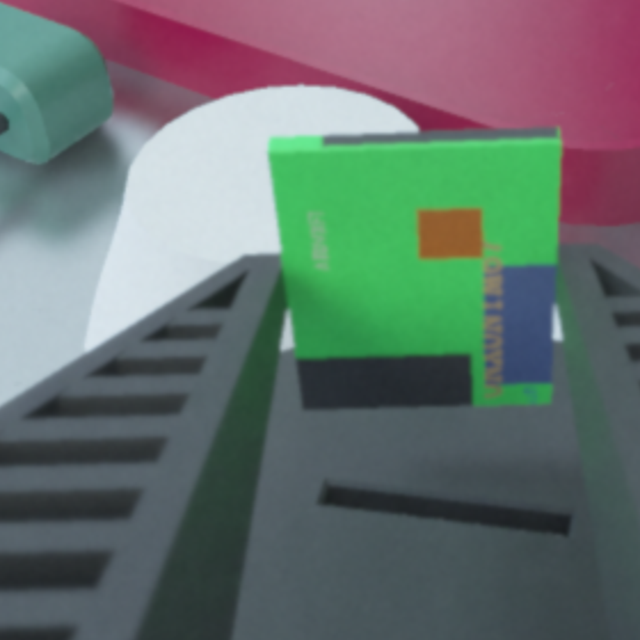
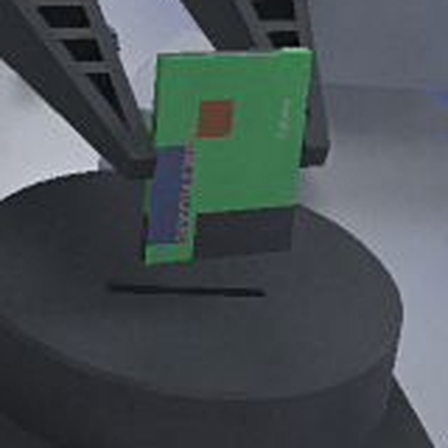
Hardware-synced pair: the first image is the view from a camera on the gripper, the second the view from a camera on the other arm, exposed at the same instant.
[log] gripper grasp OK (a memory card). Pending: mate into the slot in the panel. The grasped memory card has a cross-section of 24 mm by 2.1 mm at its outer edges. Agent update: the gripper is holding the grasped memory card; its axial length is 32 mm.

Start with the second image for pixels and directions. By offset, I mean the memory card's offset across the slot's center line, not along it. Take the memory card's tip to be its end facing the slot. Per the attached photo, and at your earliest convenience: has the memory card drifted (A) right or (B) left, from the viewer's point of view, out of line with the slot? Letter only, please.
A
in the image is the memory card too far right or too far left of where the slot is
too far right
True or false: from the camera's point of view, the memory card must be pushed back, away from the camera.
True
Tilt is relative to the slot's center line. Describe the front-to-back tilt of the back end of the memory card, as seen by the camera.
Leaning away from the camera
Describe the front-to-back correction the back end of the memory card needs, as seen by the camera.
Leaning toward the camera
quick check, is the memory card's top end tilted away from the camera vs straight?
yes
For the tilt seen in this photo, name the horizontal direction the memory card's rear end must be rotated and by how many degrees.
Right, 2°
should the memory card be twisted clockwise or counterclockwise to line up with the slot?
clockwise
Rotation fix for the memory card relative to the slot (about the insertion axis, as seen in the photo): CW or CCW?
CW
